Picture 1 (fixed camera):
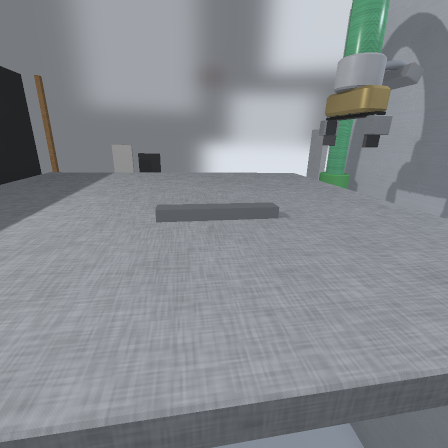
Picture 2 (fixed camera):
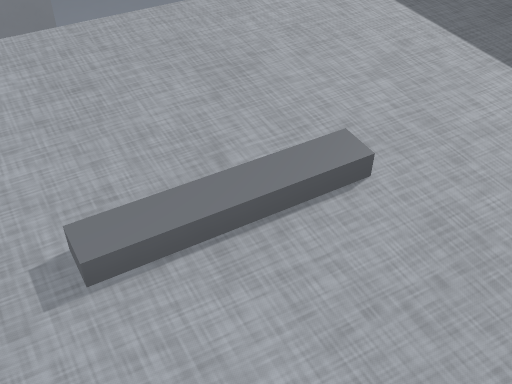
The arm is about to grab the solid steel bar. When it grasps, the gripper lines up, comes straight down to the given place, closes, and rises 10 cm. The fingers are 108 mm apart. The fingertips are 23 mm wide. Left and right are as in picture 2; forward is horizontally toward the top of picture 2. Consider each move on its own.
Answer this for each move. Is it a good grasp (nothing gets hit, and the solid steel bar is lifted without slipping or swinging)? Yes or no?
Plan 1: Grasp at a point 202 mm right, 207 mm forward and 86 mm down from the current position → No
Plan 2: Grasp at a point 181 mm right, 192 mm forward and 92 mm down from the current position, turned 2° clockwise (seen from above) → Yes
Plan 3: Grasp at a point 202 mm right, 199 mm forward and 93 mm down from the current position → Yes
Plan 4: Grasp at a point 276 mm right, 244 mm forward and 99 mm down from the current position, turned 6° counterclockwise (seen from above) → No
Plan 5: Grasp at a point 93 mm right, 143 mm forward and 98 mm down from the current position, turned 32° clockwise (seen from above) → No
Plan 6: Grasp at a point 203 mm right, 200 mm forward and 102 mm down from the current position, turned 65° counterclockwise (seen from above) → No
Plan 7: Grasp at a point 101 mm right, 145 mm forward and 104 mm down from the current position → No
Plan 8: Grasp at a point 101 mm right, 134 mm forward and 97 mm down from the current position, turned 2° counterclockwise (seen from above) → No
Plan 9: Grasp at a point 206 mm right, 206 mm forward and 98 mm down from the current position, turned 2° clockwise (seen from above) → Yes
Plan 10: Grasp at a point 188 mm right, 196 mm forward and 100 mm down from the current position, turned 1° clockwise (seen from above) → Yes
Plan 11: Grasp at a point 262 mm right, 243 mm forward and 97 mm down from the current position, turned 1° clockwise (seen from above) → No
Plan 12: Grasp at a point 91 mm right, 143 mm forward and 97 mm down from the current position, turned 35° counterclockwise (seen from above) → No
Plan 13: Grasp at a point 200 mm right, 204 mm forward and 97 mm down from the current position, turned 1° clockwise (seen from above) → Yes
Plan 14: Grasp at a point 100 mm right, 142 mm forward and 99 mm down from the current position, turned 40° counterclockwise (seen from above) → No
